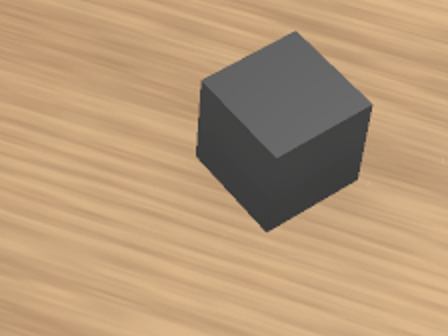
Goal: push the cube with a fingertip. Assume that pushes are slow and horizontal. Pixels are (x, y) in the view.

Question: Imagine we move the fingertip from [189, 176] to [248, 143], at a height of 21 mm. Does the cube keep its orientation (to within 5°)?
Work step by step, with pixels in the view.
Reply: In the view, it goes mostly right.
The center of mass is at [281, 131]. Projected to the push's height, it's at [282, 125].
The push's line passes through the center of mass.
Pushing right, through the center of mass, slides it with almost no turn.
Answer: Yes
